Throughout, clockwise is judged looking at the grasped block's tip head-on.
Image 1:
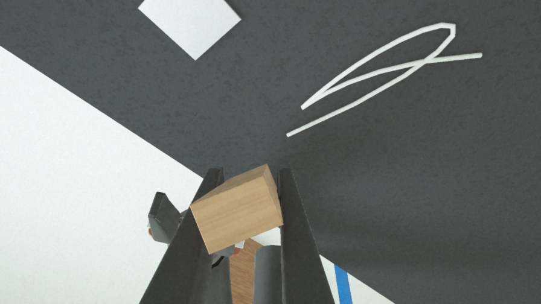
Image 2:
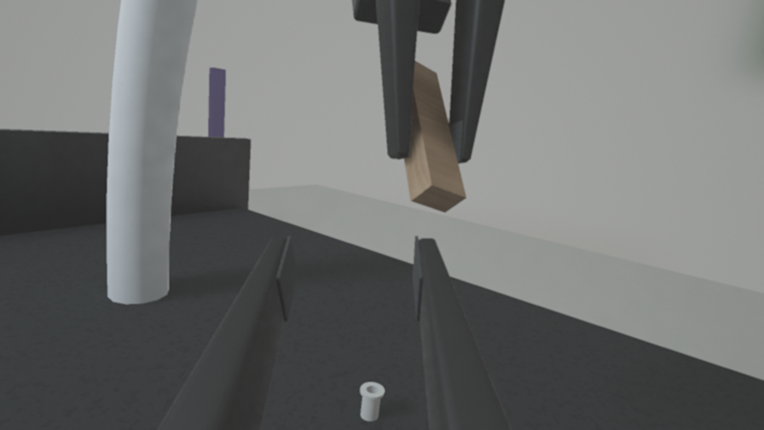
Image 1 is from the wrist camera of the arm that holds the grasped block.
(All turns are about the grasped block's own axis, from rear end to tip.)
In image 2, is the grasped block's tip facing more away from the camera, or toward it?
Toward

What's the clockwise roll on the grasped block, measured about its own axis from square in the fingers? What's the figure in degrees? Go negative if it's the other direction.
22

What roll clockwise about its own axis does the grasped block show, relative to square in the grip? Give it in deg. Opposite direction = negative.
22
